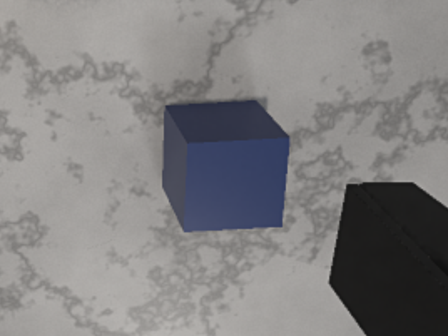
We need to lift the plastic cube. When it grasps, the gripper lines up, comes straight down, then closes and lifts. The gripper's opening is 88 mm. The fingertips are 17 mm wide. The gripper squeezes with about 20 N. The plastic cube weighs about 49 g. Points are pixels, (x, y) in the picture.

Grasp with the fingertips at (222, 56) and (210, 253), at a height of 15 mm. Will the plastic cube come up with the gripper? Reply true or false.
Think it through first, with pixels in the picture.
Way in: clear.
The fingers overlap it by 23 mm from their tips.
Width at the pads: 37 mm
Once gripped, the pads press on it head-on.
Weight: about 49 g
Center of mass: (221, 164), 1 mm horizontally from the middle of where it's gripped
The pads can hold that.
Answer: true
